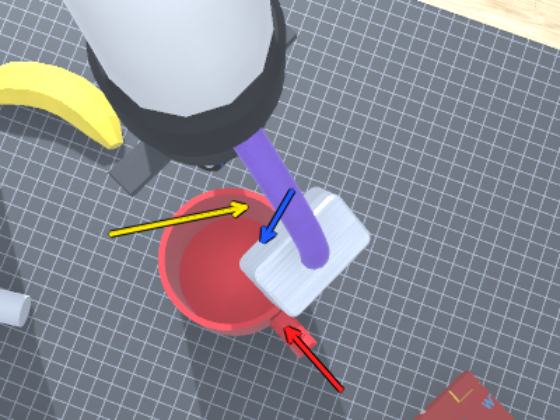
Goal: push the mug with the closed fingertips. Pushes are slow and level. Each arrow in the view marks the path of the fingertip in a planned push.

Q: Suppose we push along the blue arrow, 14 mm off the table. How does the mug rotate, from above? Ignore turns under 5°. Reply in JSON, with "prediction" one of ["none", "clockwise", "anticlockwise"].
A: {"prediction": "none"}
